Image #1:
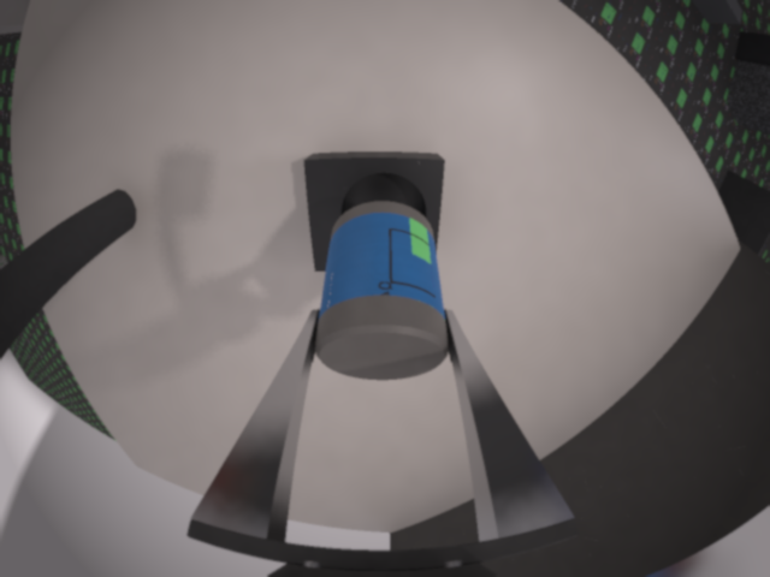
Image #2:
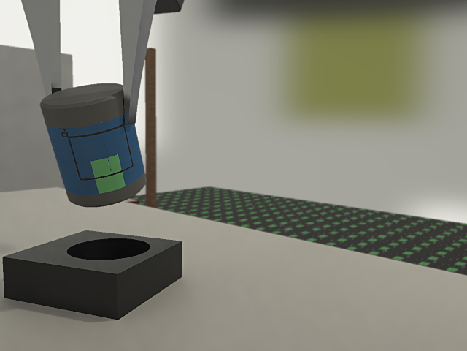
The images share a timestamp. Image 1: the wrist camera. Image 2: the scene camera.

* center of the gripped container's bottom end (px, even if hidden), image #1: (382,239)
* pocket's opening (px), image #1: (383,214)
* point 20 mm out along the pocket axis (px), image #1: (384,224)
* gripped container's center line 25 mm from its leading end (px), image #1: (382,272)
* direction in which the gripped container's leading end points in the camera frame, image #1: [0.00, -0.81, 0.58]
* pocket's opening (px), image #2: (109,248)
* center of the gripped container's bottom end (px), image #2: (108,189)
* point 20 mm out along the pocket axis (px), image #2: (109,222)
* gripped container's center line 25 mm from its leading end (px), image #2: (100,158)
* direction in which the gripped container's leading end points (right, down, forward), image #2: [0.11, 0.90, 0.42]
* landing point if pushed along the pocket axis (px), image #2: (109,247)
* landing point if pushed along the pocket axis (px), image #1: (382,212)
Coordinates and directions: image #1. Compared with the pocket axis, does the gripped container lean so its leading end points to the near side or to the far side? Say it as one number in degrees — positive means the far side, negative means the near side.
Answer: -20
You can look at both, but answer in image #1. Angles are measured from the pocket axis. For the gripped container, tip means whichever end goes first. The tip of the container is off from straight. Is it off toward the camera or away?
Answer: toward
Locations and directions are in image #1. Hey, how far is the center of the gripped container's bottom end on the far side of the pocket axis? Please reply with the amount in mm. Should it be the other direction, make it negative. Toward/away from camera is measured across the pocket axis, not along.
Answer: -1.1
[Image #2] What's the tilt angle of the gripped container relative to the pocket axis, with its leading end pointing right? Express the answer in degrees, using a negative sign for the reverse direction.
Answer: 12
